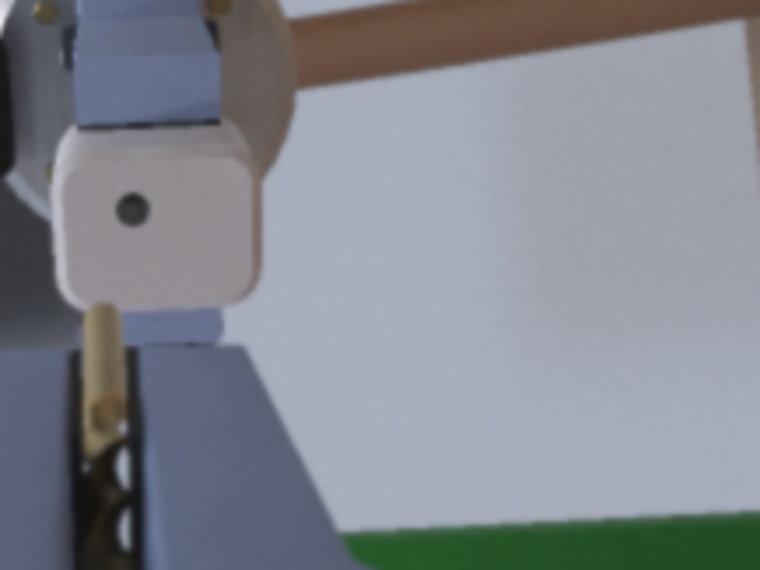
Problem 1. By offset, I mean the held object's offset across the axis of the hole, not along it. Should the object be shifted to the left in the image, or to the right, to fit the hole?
It should be shifted to the right.
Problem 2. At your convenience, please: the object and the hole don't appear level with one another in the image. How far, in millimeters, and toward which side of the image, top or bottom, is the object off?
Toward the bottom, 4 mm
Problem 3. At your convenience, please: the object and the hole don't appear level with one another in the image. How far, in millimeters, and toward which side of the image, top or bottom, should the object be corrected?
Toward the top, 4 mm
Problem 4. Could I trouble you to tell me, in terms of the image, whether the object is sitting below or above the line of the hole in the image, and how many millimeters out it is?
Below, 4 mm
